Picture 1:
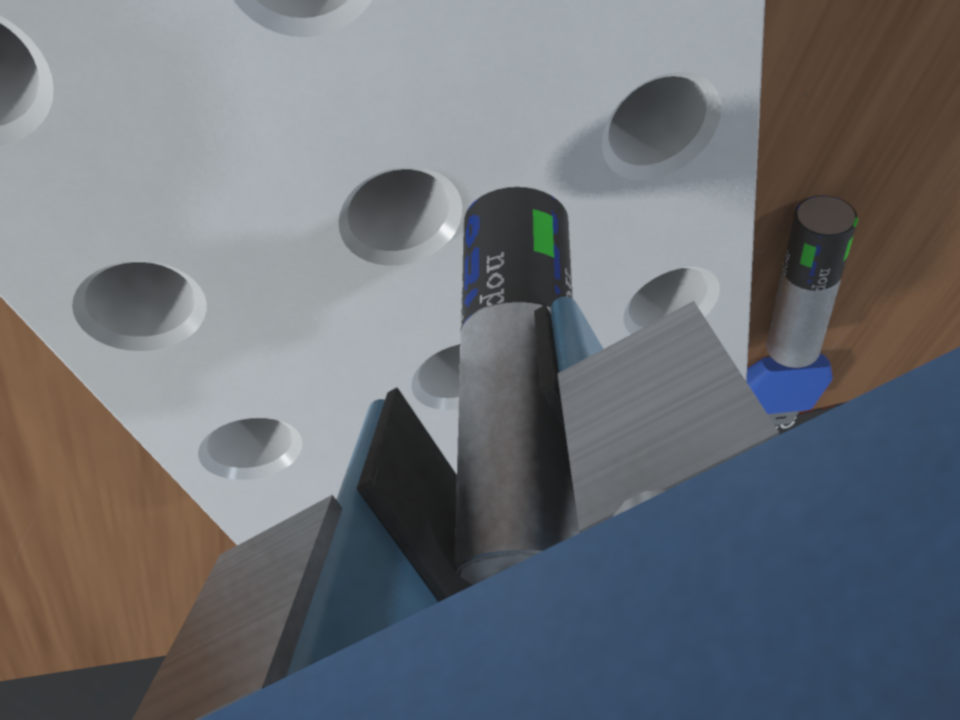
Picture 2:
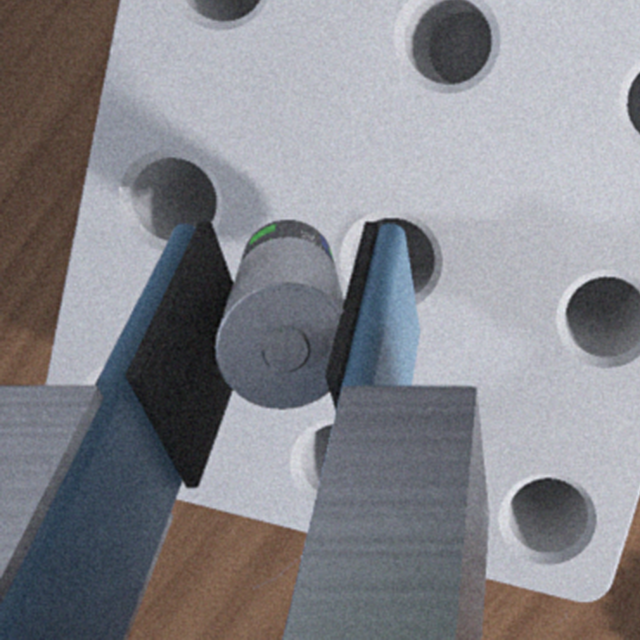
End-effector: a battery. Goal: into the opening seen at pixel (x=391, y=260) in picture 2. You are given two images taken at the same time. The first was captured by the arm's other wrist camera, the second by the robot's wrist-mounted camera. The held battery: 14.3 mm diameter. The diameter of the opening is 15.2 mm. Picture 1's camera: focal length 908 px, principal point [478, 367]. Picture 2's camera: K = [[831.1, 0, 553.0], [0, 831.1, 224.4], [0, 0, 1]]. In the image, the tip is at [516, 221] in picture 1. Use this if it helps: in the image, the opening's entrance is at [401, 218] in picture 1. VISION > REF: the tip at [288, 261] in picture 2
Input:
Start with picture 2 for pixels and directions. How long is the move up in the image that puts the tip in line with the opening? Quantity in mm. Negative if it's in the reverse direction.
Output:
-1.9

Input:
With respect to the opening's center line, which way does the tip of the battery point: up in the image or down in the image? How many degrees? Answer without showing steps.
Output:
0 degrees

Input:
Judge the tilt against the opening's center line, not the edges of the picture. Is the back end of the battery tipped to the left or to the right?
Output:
right

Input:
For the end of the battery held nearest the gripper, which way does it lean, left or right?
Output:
right

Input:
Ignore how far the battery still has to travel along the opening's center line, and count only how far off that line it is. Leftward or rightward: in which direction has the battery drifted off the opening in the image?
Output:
Leftward

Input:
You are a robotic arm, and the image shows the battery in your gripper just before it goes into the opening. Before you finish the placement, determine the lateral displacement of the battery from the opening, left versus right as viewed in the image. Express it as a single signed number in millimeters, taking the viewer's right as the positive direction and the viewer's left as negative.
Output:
-14.9 mm
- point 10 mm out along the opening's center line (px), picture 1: [415, 264]
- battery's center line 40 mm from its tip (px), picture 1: [519, 491]
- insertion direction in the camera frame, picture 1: [-0.25, -0.74, 0.62]
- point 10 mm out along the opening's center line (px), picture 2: [379, 272]
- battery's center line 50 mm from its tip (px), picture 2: [286, 347]
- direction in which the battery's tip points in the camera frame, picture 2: [-0.30, -0.14, 0.94]
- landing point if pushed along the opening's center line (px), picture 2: [306, 250]
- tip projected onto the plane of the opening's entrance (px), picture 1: [495, 173]
